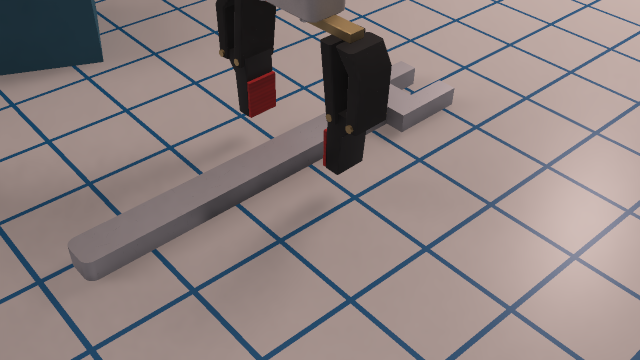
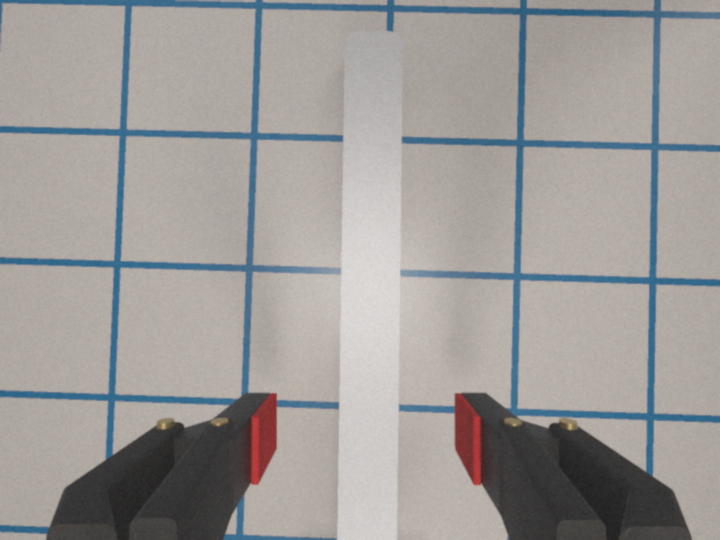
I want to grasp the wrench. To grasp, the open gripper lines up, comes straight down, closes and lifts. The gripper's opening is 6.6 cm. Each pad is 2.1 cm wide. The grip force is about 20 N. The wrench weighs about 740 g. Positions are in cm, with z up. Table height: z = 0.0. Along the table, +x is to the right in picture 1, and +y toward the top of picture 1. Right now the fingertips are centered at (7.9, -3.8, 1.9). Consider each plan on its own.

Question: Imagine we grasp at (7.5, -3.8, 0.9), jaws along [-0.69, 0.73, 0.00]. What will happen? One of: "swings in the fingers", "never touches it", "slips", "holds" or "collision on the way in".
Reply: holds

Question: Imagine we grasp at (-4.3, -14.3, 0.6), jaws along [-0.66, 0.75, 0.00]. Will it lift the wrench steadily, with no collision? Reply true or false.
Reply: false

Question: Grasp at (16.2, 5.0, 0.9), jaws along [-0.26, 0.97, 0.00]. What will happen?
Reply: A finger hits the wrench on the way in.

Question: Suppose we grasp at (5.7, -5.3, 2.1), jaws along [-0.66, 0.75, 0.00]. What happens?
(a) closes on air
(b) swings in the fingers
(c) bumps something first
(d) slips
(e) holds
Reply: a

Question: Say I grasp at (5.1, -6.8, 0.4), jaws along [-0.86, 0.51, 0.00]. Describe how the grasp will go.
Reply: It swings in the fingers, since they grip too far from its center of mass.
